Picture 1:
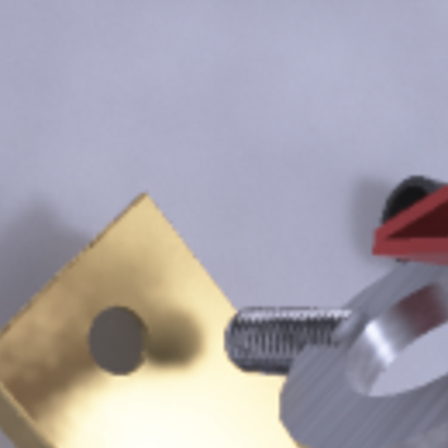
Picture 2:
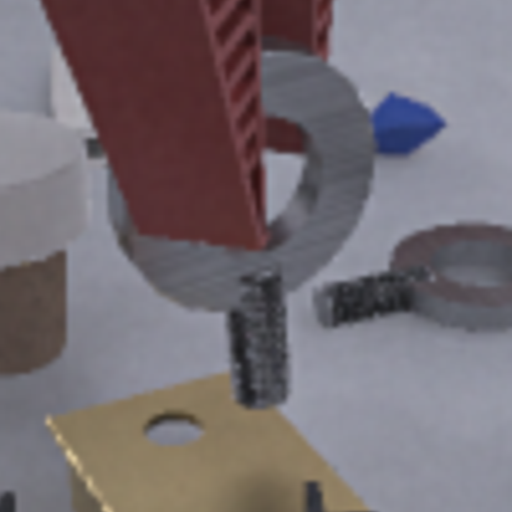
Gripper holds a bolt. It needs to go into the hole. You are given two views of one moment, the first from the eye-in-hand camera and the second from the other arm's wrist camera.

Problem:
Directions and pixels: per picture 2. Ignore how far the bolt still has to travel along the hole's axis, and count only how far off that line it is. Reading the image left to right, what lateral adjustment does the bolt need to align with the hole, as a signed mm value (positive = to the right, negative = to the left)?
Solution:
-15.0 mm

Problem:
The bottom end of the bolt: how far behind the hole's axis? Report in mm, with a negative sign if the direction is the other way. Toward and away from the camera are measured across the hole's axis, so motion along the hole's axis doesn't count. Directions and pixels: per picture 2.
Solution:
-5.6

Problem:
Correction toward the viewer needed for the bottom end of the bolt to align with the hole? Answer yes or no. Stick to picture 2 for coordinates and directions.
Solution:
no

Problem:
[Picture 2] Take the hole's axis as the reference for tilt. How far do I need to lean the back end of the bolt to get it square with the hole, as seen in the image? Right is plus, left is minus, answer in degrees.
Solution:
3°

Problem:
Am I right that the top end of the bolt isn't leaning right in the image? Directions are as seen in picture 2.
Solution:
Yes

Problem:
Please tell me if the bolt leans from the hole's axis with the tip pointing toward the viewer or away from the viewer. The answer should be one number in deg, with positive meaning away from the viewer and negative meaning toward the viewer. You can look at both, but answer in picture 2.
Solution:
6

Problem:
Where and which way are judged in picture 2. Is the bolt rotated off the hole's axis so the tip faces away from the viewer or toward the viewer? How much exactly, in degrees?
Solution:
away, 6°
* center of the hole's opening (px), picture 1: [119, 340]
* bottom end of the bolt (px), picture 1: [249, 339]
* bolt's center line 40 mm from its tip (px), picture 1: [439, 351]
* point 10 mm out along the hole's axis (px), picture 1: [154, 334]
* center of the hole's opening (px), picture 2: [173, 428]
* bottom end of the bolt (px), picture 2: [261, 393]
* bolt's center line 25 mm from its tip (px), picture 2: [251, 265]
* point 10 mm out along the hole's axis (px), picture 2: [170, 379]
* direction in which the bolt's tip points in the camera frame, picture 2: [0.04, 0.74, 0.67]
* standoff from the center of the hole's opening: 10.3 mm
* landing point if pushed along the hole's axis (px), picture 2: [261, 444]
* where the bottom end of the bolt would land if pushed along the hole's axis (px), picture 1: [210, 345]
